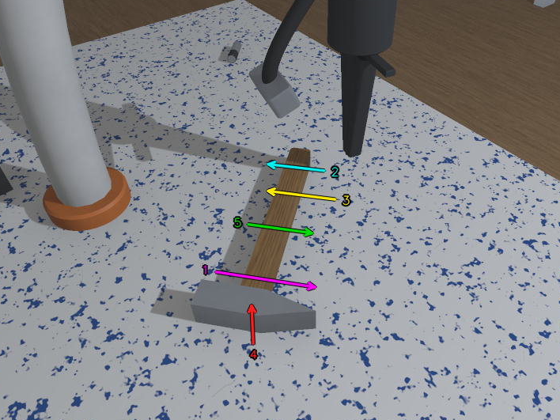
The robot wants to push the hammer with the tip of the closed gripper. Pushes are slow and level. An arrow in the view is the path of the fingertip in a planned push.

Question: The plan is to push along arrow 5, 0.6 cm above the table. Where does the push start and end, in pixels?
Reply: From (248, 224) to (311, 233)

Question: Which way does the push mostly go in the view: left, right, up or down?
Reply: right

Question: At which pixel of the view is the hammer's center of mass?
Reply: (249, 295)

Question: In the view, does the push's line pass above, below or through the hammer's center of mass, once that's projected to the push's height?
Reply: Above it

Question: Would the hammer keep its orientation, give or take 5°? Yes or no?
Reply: No
